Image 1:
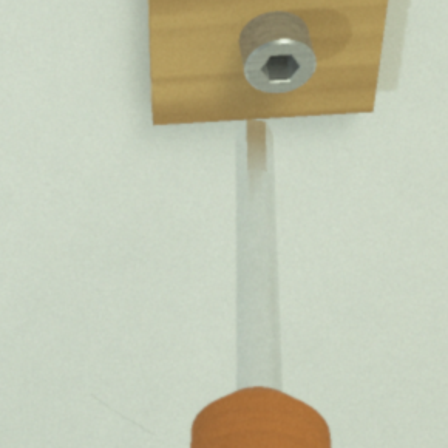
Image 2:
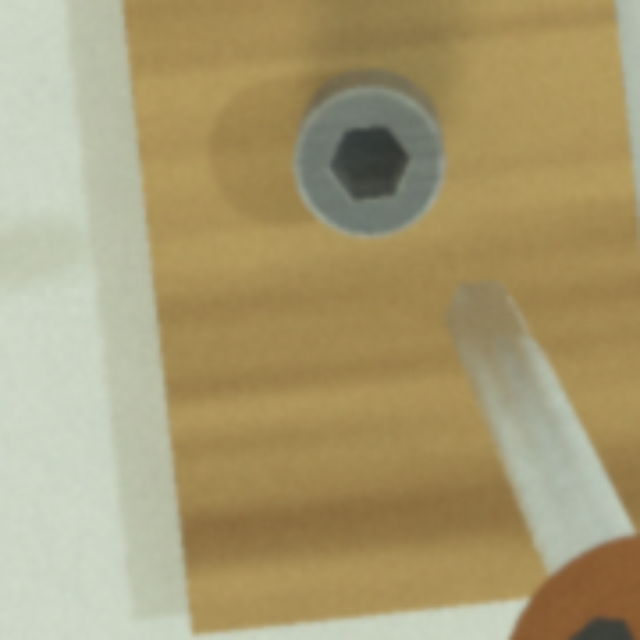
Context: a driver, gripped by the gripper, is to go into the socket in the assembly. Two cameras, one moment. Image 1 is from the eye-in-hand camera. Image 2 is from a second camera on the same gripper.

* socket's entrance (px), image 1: (280, 68)
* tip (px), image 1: (254, 131)
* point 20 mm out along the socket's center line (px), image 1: (303, 170)
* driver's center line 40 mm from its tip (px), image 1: (259, 379)
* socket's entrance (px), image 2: (369, 163)
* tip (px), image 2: (480, 313)
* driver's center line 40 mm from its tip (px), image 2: (617, 609)
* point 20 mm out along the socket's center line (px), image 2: (367, 239)
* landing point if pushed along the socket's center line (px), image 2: (471, 237)
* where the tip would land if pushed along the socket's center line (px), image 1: (237, 40)
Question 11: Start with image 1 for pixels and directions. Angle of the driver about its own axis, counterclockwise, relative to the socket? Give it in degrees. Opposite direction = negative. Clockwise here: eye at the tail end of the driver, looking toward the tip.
-4
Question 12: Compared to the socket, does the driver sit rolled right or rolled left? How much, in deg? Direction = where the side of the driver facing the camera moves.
right, 4 degrees
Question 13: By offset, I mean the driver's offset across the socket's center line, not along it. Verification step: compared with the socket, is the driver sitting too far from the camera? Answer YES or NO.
NO
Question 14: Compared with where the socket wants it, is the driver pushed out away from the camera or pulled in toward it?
Pulled in
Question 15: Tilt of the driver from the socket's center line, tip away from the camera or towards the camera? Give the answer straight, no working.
away
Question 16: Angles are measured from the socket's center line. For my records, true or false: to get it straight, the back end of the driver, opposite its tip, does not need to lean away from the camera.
False
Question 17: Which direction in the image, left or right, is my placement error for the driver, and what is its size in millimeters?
Left, 5 mm
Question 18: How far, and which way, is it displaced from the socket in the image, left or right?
5 mm left
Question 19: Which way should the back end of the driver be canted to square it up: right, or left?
It should be canted right.
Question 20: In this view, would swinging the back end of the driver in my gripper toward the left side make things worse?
Yes
